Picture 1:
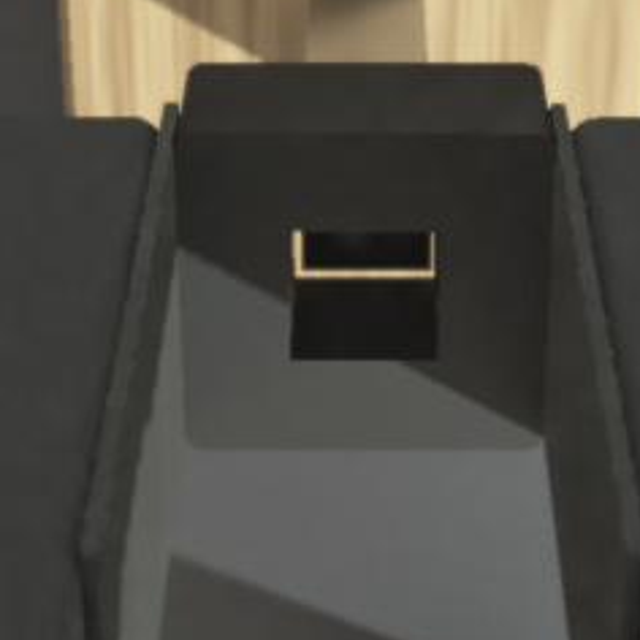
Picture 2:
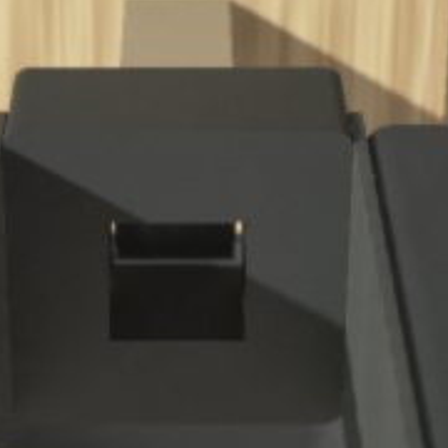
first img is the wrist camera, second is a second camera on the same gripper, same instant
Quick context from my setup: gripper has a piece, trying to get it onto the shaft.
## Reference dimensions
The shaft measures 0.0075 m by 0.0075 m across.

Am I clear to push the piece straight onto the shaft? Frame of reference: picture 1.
Yes. It's lined up and straight, so push it straight on.
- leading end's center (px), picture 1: (364, 216)
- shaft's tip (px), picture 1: (366, 214)
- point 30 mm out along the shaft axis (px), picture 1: (366, 553)
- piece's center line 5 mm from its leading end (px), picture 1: (364, 261)
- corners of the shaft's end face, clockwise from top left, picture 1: (299, 155), (434, 156), (432, 271), (301, 271)
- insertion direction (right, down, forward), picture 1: [0.00, -0.41, 0.91]
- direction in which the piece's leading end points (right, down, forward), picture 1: [0.00, -0.42, 0.91]
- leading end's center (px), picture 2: (177, 208)
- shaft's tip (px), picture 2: (175, 207)
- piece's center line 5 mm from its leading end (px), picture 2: (177, 250)
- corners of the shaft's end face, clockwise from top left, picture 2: (113, 153), (237, 153), (235, 259), (115, 259)
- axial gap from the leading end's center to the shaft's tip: 0.2 mm
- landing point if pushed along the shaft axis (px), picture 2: (177, 207)
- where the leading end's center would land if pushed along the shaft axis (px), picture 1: (364, 214)
